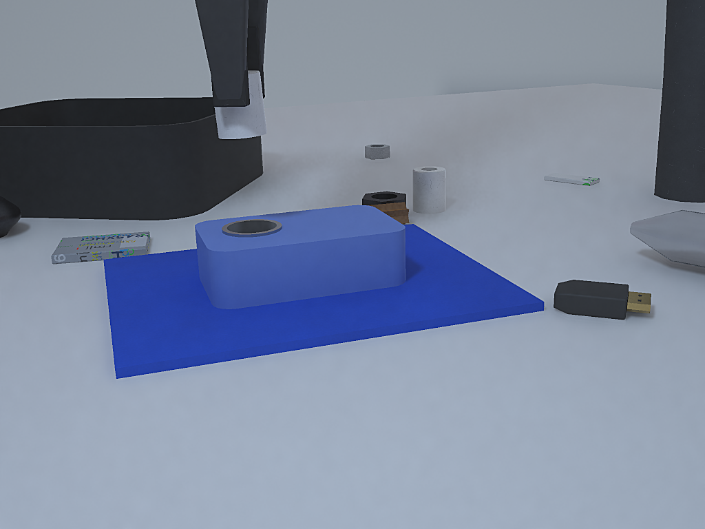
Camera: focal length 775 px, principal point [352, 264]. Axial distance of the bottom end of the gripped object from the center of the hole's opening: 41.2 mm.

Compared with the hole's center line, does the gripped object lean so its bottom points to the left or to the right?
right

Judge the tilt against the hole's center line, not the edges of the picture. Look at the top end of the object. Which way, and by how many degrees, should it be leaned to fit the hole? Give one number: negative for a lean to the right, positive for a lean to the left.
-3°

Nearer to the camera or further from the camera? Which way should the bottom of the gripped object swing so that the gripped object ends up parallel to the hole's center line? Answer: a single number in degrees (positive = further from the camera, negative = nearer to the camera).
1

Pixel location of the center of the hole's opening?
[251, 226]

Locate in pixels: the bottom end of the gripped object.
[242, 135]

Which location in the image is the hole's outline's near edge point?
[252, 232]

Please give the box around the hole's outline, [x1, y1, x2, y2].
[226, 220, 276, 233]

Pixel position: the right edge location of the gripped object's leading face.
[267, 132]

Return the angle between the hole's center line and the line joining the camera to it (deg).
75

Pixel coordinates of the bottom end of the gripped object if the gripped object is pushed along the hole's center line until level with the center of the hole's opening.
[249, 226]

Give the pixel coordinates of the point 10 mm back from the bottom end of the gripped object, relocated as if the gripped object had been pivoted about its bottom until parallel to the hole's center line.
[241, 112]
